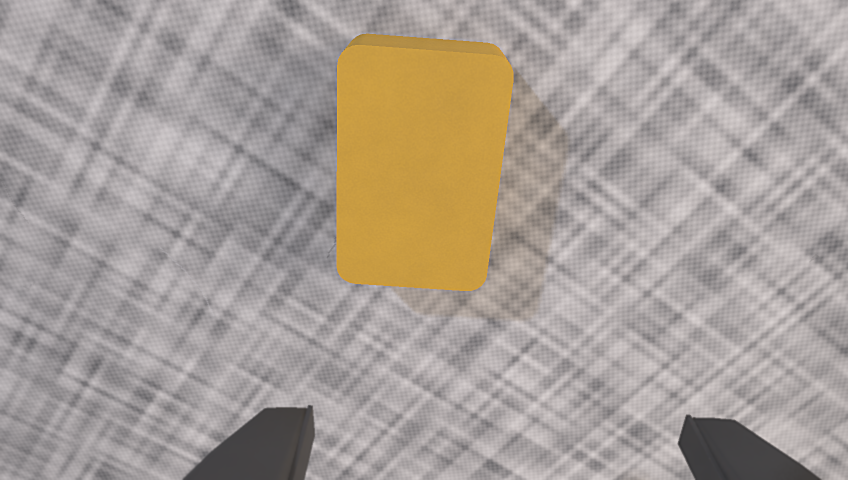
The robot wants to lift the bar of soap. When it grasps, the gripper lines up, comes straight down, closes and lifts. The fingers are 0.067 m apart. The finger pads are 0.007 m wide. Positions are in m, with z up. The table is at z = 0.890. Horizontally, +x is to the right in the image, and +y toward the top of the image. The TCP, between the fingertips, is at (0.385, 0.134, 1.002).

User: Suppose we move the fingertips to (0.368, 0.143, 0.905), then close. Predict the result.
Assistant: It's held firmly, and lifts cleanly.
